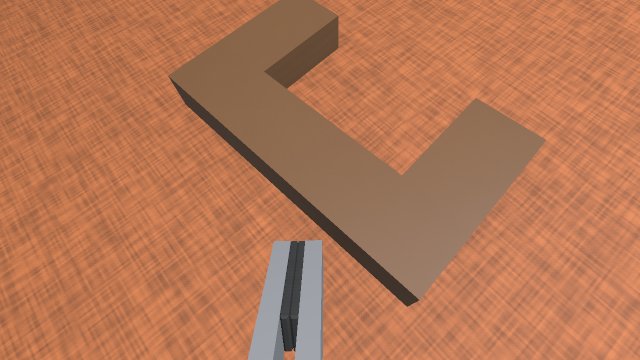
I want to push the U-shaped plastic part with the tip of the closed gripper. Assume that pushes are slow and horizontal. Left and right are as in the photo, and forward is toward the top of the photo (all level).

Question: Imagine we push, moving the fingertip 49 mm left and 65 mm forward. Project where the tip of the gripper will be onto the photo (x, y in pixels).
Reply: [179, 94]

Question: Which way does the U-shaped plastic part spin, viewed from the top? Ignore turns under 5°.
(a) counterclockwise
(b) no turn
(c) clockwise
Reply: b
